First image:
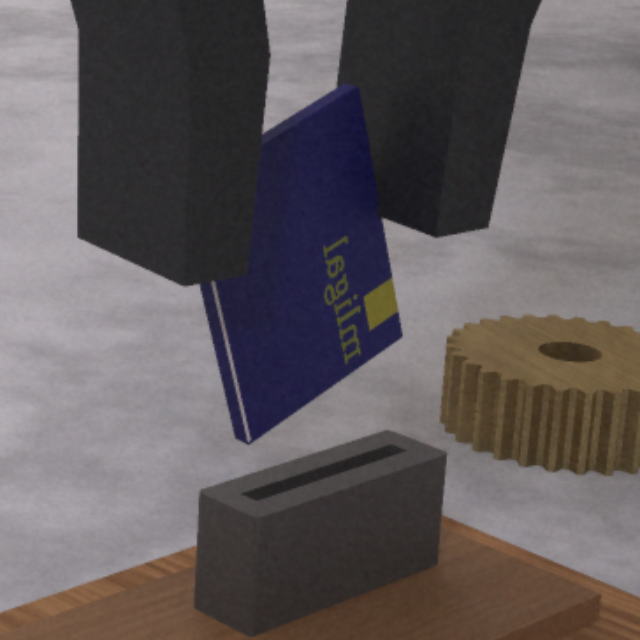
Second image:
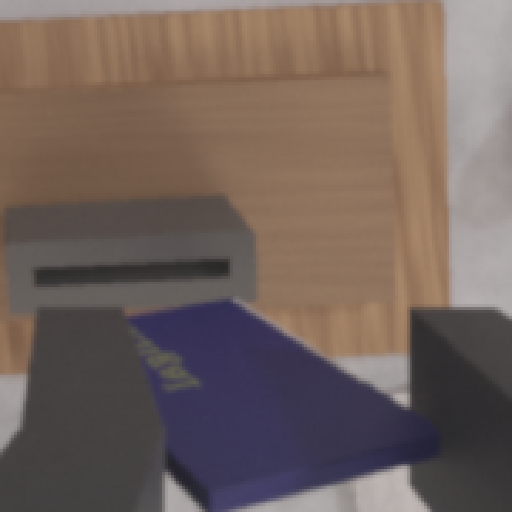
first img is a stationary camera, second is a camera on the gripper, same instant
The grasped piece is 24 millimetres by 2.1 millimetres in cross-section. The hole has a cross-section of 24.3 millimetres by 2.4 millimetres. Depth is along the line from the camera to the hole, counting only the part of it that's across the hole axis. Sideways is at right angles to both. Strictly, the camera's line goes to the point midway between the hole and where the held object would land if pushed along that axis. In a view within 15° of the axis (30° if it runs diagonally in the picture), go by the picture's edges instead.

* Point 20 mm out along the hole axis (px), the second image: (162, 351)
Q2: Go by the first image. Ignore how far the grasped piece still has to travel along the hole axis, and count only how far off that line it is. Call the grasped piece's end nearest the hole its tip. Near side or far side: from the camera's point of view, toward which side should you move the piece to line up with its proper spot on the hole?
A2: Near side
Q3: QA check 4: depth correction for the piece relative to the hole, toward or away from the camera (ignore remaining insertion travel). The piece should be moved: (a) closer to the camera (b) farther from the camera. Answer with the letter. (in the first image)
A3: a
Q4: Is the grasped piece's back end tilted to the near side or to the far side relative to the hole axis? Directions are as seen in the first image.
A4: Near side
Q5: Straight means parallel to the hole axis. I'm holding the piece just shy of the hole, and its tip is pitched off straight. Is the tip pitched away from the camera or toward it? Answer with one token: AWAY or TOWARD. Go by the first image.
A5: AWAY
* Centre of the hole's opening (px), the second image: (132, 272)
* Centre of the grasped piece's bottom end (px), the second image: (143, 321)
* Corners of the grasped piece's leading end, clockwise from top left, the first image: (235, 440), (389, 332), (403, 338), (248, 446)
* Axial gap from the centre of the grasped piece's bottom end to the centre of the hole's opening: 9.2 mm
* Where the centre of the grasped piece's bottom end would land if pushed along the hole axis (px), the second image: (130, 287)
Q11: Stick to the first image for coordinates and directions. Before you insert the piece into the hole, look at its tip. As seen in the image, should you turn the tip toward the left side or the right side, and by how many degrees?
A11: The left side, 12 degrees
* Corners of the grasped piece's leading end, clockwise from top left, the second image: (46, 328), (232, 296), (232, 314), (46, 347)
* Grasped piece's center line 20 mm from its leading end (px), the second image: (248, 404)
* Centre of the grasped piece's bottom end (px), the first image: (320, 388)
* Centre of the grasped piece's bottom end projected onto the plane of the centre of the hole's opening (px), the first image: (315, 465)
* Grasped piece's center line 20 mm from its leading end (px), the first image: (289, 234)
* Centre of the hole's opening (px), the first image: (326, 471)
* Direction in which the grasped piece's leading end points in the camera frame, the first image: [0.27, 0.84, 0.48]
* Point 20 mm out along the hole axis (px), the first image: (338, 299)
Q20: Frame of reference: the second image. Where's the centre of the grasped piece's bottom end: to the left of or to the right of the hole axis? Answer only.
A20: Left
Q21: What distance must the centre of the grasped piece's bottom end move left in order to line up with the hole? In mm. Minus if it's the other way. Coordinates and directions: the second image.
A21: -0.8
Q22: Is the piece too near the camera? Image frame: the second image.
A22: No
